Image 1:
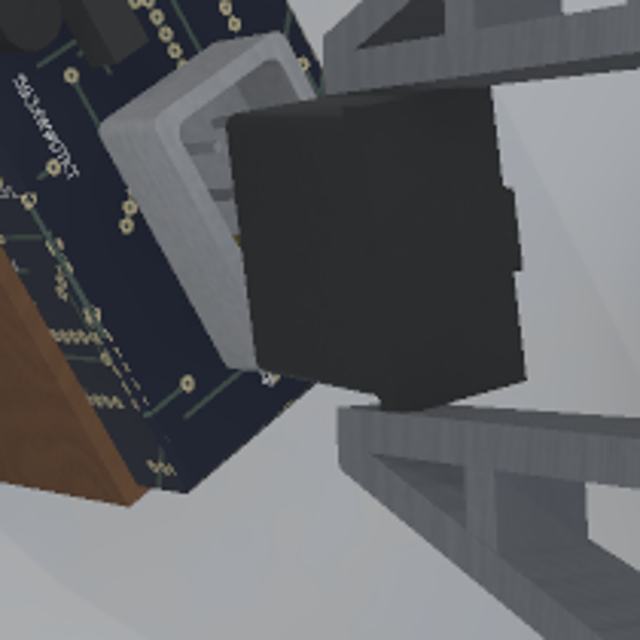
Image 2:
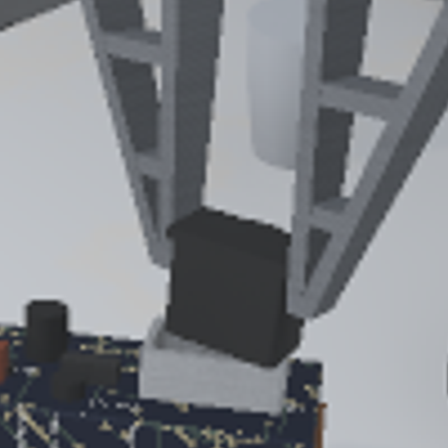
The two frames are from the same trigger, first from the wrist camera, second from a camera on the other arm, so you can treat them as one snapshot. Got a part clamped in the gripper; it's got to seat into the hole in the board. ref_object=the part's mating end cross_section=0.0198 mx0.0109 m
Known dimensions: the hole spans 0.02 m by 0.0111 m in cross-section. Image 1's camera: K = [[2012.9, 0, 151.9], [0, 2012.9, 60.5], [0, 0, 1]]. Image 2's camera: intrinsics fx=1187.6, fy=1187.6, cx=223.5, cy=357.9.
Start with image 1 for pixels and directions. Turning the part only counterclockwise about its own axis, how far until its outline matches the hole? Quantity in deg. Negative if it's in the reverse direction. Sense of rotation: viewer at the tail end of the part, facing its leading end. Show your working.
Across its leading end, its midline runs from (281,104) to (314,358)
Matched to the hole, that would run from (242,121) to (352,339)
So it's rolled about 22° clockwise
Answer: 22
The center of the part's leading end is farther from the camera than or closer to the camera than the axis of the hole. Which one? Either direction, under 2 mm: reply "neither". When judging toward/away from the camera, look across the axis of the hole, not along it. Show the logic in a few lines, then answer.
Image 1: leading end at (298,231), hole at (285,201)
Image 2: leading end at (232,339), hole at (218,340)
Let g be the gap along the axis, d the offset away from image 1's camera, and s the offset downward in image 1
s ≈ 2.4 mm
In image 1 it looks 0.9 mm out along the axis: 0.58 g + 0.82 d - 0.01 s = 0.9
In image 2 it looks 0.5 mm out along the axis: 0.91 g + 0.34 d - 0.24 s = 0.5
Solving: g = 1.0 mm, d = 0.4 mm
Answer: neither
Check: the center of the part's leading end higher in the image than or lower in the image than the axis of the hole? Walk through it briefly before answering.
Leading end at (298,231), hole at (285,201)
Gap along the axis ≈ 1.0 mm
Pushed straight in, it lands at (290,232)
Its miss has a component of 30.8 px down in the image
Scale that way ≈ 13.03 px/mm
Offset = 30.8 / 13.03 = 2.4 mm
Answer: lower
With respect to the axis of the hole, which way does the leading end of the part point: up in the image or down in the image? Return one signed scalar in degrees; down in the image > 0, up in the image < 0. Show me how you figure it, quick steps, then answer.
Leading end at (298,231)
10 mm back along its center line: (375,239)
If it were straight, that would be at (379,229)
The difference has a component of 10.0 px down in the image
At about 13.89 px/mm, that's 10.0 / 13.89 = 0.7 mm
Its tail end leans asin(0.7 / 10) = 4° that way, so its leading end points up in the image
Answer: -4
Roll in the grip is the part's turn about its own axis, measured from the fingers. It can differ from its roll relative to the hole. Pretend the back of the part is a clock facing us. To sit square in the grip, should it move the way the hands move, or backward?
It should move the way the hands move, 9°.
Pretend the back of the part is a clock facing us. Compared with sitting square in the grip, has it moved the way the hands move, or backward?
It has moved backward, 9°.
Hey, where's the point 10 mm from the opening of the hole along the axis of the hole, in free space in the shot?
(364,197)
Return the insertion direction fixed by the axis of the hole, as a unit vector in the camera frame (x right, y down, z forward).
[-0.52, 0.09, 0.85]
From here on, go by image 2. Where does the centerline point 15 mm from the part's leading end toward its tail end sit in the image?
(243,253)
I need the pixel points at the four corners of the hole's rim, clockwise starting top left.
(162,320), (283,334), (277,362), (151,347)
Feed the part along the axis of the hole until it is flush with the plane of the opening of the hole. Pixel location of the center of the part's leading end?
(231,344)
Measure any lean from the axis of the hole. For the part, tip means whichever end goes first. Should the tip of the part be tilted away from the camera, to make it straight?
No
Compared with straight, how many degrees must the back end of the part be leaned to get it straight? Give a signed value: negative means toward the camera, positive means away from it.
+4°
